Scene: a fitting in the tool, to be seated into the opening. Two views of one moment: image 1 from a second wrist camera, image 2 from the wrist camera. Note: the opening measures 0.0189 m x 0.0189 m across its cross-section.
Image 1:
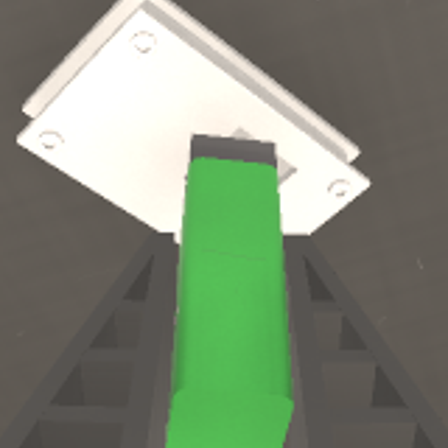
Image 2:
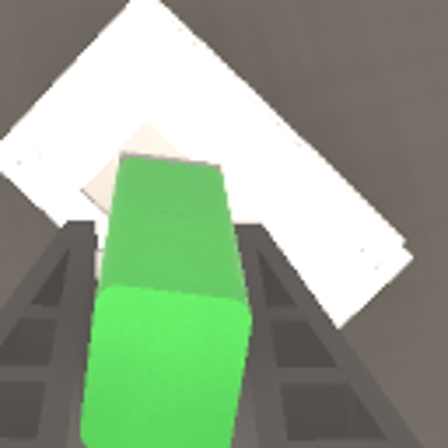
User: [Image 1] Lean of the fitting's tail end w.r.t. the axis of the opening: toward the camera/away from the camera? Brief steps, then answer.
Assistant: If it were straight, the fitting would be seen about 38° from end-on
It's seen about 34° from end-on
Its tail end leans 38 - 34 = 4° toward the camera, so its tip points away from the camera
Answer: toward
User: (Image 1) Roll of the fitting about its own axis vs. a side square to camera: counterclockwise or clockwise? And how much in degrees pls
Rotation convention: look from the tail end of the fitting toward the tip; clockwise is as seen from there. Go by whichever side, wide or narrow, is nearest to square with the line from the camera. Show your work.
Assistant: Across its tip, its midline runs from (189, 166) to (266, 174)
Square to the camera, that would run from (189, 170) to (267, 170)
So it's rolled about 7° clockwise
Answer: clockwise, 7°
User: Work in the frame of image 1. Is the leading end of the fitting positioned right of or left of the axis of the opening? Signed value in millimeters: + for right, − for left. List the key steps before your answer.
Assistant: Tip at (228, 170), opening at (240, 174)
Gap along the axis ≈ 1.4 mm
Pushed straight in, it lands at (227, 166)
Its miss has a component of 11.7 px left
Scale that way ≈ 4.36 px/mm
Offset = 11.7 / 4.36 = 2.7 mm
Answer: -2.7
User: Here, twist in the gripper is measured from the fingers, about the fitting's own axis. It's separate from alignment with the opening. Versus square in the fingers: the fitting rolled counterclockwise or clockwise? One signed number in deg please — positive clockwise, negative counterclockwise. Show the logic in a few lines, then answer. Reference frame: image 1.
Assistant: Across its tip, its midline runs from (189, 166) to (266, 174)
Square in the fingers, that would run from (189, 170) to (267, 170)
So it's rolled about 7° clockwise
Answer: 7
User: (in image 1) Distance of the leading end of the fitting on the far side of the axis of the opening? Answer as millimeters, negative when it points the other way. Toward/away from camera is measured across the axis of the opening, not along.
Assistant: -2.7
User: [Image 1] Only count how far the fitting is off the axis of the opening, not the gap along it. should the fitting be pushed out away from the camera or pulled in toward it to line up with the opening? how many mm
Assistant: pushed out away from the camera, 2.7 mm
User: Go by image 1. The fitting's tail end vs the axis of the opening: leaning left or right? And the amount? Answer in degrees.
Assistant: left, 5°
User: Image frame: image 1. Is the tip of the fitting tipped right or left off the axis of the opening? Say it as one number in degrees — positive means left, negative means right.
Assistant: -5
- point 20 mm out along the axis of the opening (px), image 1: (249, 231)
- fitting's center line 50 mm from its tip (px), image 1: (227, 324)
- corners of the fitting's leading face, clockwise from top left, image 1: (193, 133), (272, 142), (261, 205), (185, 197)
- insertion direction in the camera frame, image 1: [-0.06, -0.65, 0.76]
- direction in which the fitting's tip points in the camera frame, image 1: [0.03, -0.60, 0.80]
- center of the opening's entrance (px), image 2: (149, 189)
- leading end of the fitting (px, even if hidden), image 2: (164, 204)
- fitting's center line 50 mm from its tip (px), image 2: (164, 301)
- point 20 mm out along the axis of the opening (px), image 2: (137, 213)
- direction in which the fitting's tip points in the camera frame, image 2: [0.03, -0.27, 0.96]
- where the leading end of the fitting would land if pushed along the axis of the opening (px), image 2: (165, 202)
